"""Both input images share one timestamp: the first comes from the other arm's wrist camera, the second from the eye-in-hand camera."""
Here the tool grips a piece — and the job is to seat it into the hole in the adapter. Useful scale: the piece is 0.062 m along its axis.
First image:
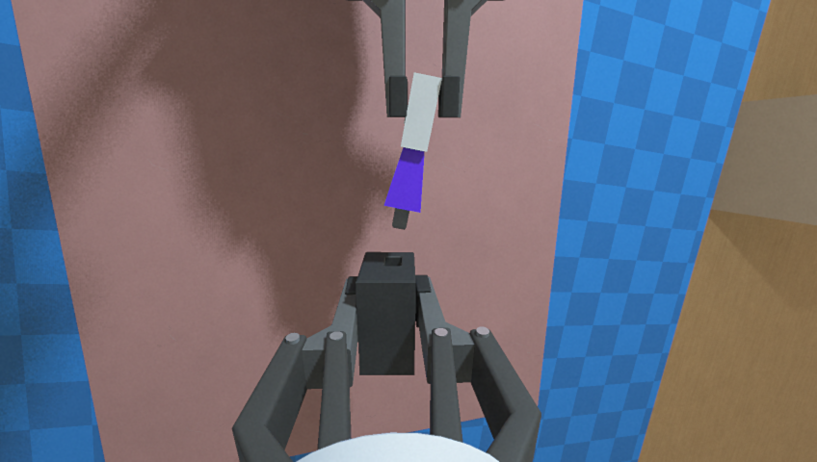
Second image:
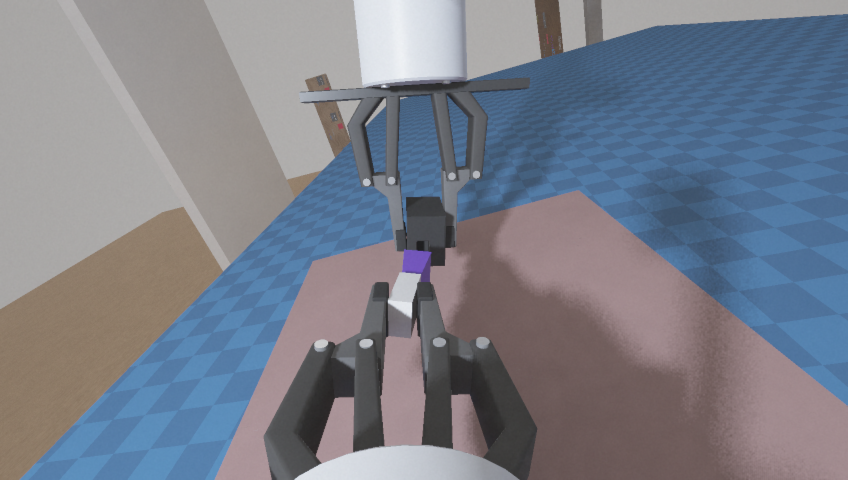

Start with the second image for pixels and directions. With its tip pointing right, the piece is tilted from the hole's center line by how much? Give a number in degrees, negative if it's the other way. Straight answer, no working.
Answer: 10
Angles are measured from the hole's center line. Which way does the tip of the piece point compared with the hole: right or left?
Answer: Right
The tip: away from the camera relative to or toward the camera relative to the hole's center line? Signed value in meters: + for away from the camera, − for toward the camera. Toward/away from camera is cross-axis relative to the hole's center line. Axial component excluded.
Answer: 0.000
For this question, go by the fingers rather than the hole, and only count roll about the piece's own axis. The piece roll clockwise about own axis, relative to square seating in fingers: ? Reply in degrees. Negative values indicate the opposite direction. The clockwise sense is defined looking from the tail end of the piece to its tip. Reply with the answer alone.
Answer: 1
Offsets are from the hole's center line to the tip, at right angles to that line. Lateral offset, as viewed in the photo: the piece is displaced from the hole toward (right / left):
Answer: Left
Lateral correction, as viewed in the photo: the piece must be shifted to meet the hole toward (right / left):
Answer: Right
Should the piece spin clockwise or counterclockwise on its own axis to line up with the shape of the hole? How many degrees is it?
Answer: Counterclockwise, 2°
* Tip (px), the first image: (399, 226)
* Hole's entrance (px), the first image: (393, 260)
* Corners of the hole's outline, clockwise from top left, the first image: (385, 256), (401, 256), (401, 265), (383, 265)
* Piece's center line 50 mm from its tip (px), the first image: (421, 108)
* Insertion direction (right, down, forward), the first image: [-0.01, 0.95, 0.30]
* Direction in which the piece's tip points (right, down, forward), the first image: [-0.19, 0.93, 0.31]
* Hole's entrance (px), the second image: (423, 249)
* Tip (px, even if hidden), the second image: (419, 260)
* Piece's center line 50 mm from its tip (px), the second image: (404, 305)
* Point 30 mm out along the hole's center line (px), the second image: (425, 271)
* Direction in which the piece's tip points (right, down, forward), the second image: [0.13, -0.36, 0.92]
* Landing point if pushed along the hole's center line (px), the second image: (418, 249)
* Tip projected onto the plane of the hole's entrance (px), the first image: (399, 260)
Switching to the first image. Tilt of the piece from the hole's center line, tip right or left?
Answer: Left
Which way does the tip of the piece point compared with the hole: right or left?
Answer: Left
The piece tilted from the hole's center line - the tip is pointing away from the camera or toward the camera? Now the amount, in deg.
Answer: Away, 1°
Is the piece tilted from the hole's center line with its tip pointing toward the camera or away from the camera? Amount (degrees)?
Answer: Away, 1°
